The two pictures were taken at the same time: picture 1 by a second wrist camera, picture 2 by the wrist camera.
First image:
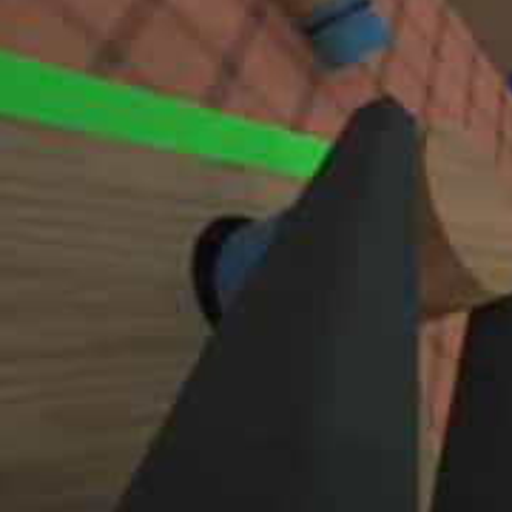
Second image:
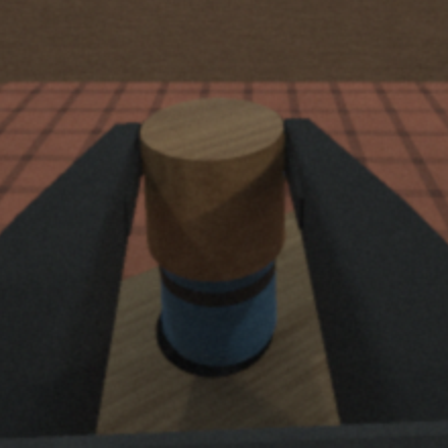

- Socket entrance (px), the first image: (250, 283)
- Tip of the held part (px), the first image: (267, 293)
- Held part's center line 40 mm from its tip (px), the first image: (476, 207)
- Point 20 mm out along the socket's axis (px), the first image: (346, 247)
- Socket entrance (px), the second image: (214, 324)
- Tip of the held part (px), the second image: (219, 319)
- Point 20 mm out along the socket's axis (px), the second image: (212, 236)
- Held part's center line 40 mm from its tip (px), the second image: (212, 128)
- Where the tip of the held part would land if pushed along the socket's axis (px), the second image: (220, 334)
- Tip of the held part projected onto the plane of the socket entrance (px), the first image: (252, 299)
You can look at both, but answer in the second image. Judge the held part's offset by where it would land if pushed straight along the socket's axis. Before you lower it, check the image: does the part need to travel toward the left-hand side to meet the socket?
Yes
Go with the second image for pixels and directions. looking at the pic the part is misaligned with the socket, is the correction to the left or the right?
to the left
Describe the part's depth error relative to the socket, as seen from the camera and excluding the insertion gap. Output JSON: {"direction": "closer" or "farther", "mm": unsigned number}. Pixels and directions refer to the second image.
{"direction": "closer", "mm": 2.5}
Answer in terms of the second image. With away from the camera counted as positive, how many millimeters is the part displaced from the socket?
-2.5 mm
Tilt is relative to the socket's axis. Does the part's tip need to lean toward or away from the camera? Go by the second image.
It needs to lean away from the camera.
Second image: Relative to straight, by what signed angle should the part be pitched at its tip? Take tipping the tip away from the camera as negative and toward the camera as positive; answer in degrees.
-2°
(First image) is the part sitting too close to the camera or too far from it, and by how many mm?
too close to the camera, 1.0 mm
